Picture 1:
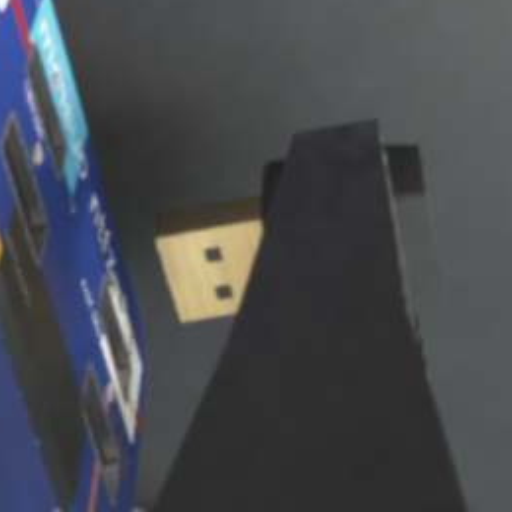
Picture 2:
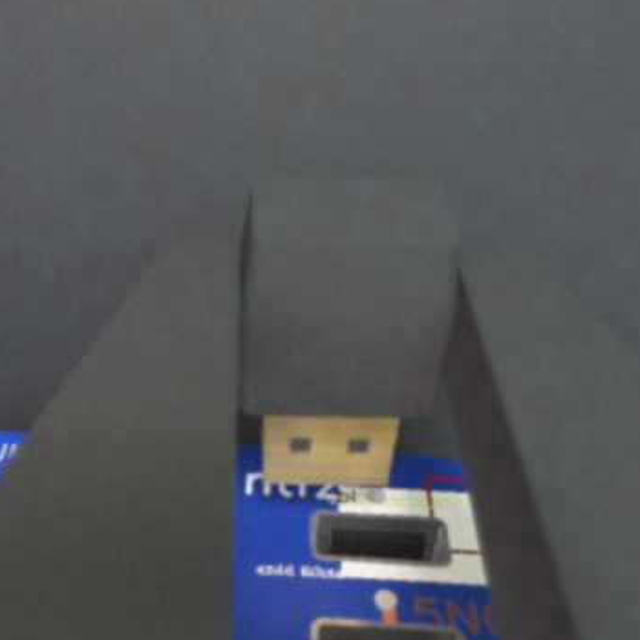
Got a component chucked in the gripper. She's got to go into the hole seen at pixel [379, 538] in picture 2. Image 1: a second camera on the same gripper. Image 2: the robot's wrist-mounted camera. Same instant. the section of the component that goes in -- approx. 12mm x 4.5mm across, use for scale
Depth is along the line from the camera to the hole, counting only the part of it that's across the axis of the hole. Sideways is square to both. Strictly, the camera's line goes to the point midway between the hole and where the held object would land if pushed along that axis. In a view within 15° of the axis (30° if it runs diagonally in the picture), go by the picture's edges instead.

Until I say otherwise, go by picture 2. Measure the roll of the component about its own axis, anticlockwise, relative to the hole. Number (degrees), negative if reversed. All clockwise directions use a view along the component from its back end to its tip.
2
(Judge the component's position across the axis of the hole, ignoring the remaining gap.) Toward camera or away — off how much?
1.3 mm away from the camera.
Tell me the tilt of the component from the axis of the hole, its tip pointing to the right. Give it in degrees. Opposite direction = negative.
0
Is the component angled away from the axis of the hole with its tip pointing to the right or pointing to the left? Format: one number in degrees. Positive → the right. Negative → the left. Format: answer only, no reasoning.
0
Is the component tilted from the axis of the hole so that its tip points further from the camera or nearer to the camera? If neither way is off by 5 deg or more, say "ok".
ok
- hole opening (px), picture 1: (114, 339)
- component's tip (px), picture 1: (169, 267)
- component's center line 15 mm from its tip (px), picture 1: (302, 244)
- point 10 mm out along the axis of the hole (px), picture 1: (204, 321)
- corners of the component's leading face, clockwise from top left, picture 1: (158, 210), (183, 294), (179, 324), (154, 239)
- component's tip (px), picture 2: (323, 468)
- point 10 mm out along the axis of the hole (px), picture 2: (392, 468)
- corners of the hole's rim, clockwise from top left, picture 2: (316, 514), (440, 521), (446, 563), (316, 555)
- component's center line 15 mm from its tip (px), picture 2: (335, 353)
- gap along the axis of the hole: 7.3 mm
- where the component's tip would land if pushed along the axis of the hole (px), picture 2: (317, 517)
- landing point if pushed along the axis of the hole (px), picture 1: (104, 280)
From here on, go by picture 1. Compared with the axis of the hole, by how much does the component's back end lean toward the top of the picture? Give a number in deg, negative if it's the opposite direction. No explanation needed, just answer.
-1
